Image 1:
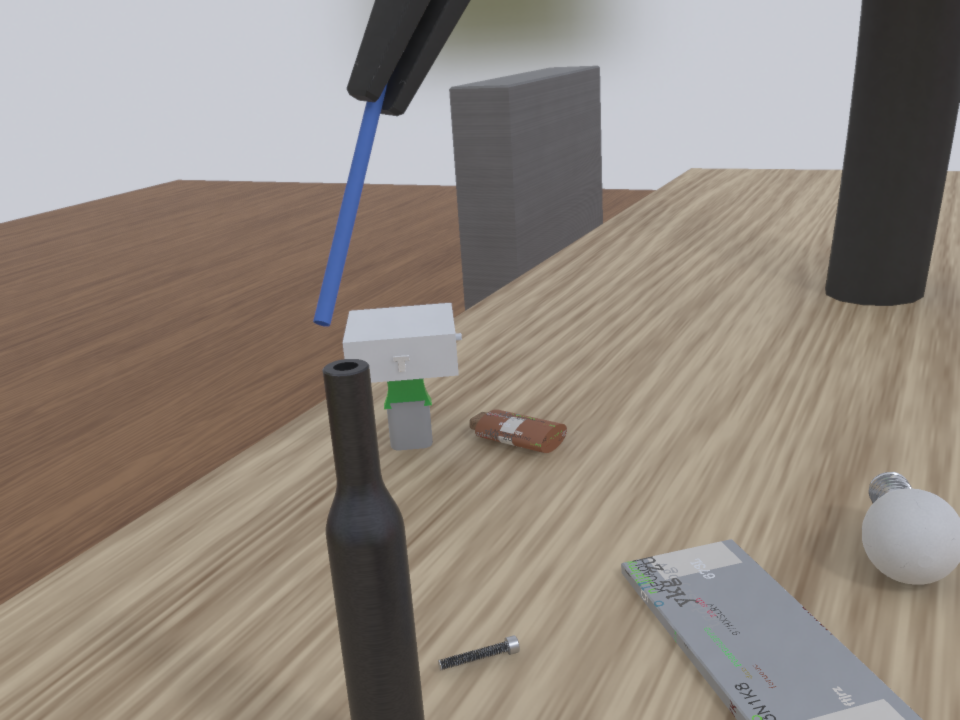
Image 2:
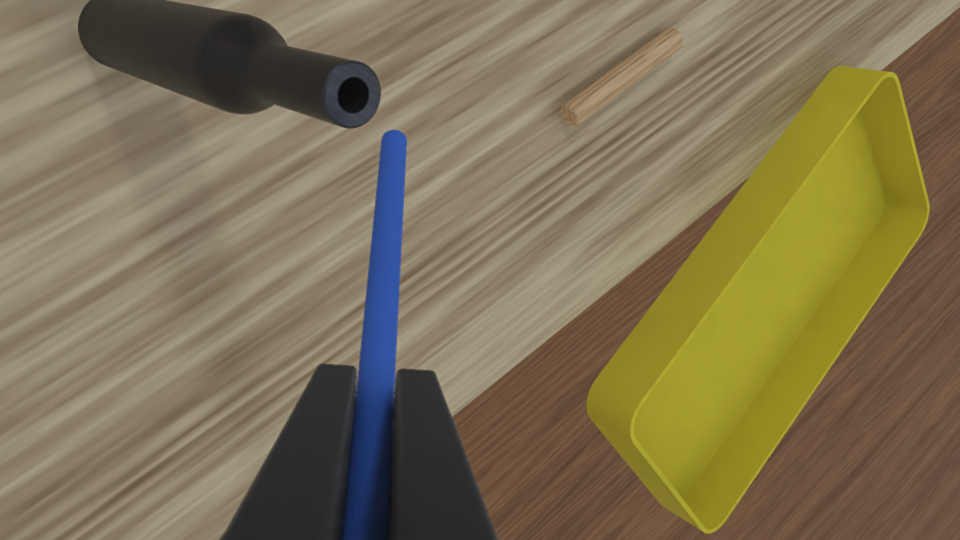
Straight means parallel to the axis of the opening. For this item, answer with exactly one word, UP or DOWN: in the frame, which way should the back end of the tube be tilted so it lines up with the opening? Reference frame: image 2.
UP
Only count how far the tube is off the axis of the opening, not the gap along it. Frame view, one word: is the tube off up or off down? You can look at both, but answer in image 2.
down
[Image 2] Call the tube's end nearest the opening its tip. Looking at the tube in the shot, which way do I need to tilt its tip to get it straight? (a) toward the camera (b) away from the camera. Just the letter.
a
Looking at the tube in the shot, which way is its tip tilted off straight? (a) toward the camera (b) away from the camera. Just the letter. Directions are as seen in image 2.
b
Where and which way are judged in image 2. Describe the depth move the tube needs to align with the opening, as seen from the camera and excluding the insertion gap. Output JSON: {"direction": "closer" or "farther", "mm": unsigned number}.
{"direction": "closer", "mm": 3.7}
